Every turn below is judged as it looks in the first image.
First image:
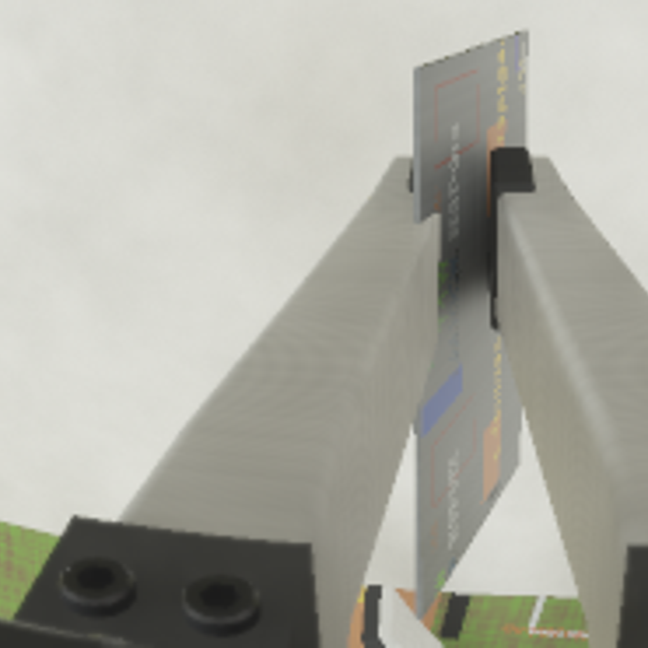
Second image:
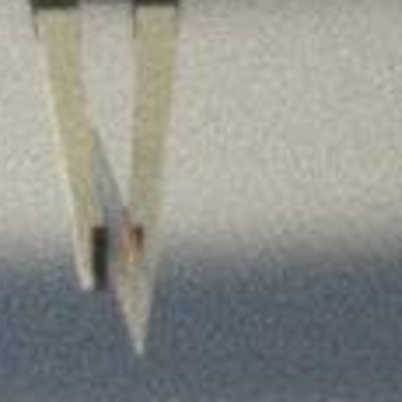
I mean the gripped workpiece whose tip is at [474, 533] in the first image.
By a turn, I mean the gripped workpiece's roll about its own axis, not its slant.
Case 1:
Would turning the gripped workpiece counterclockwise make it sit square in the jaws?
Yes
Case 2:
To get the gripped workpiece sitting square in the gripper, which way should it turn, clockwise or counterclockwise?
Counterclockwise
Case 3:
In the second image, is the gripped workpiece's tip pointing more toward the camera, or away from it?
Toward
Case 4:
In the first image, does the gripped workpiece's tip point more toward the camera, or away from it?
Away
